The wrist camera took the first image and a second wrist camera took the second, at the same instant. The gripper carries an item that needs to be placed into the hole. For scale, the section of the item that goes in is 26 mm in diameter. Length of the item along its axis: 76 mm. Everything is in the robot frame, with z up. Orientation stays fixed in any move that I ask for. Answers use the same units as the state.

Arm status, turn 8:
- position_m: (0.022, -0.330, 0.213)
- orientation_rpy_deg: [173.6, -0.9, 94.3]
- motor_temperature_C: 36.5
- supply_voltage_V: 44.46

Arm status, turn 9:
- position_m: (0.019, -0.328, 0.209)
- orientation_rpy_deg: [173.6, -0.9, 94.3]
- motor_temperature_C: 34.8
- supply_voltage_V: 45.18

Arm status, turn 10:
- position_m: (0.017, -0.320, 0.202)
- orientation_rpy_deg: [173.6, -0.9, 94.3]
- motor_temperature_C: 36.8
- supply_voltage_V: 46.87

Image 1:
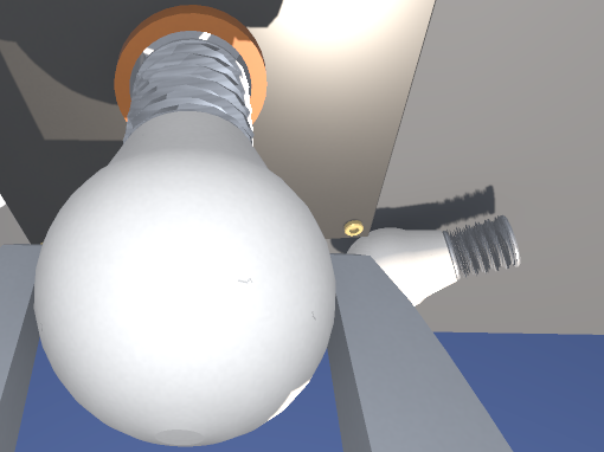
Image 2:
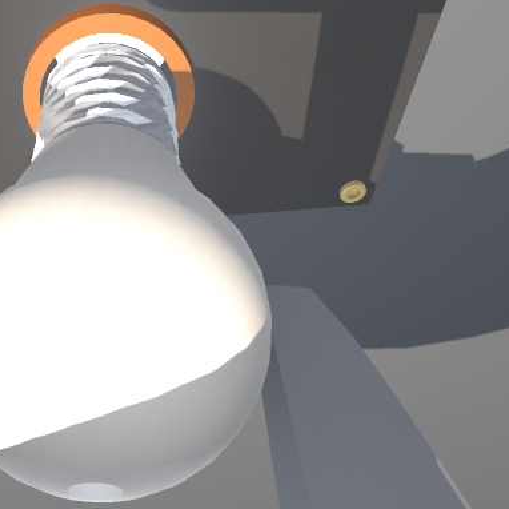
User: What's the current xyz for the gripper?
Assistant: (0.017, -0.320, 0.202)
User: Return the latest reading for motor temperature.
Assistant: 36.8 C
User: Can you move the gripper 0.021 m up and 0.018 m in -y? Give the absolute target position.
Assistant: (0.017, -0.338, 0.223)
